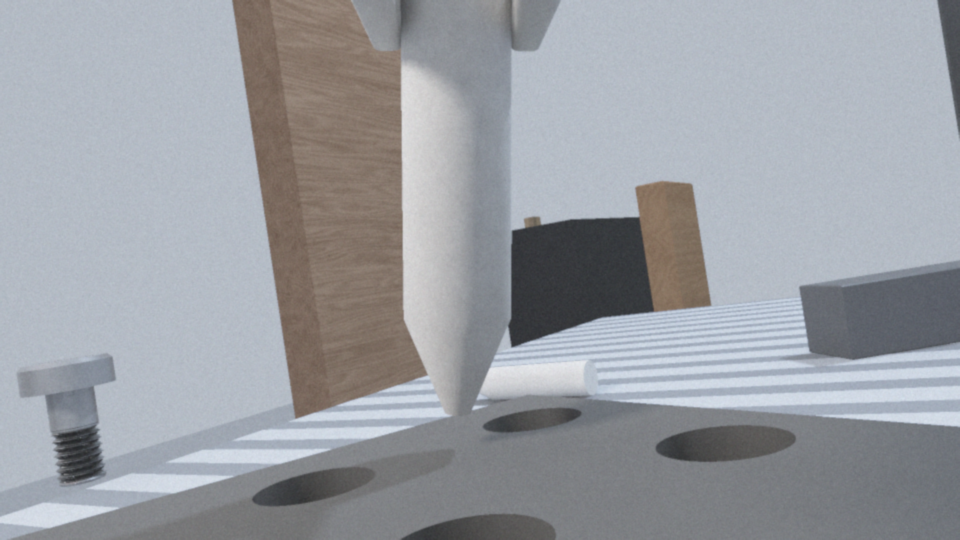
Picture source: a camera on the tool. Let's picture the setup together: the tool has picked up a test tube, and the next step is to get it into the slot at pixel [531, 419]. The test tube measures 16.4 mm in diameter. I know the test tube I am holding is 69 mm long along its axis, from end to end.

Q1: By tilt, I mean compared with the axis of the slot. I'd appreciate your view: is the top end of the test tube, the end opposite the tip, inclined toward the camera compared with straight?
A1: Yes

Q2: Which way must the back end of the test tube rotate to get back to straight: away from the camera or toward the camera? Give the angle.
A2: Away from the camera, 6°

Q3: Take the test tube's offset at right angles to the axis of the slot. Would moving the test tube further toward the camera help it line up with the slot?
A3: No

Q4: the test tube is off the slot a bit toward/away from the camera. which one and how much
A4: toward, 13.1 mm

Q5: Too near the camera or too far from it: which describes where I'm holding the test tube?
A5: Too near the camera.

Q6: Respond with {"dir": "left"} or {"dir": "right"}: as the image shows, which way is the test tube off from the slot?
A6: {"dir": "left"}

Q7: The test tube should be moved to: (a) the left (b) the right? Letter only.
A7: b

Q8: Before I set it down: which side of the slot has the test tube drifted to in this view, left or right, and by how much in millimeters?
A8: Left, 11.8 millimeters

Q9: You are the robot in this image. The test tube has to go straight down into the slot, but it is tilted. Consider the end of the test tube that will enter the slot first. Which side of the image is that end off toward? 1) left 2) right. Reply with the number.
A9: 1

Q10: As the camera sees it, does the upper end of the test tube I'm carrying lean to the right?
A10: Yes
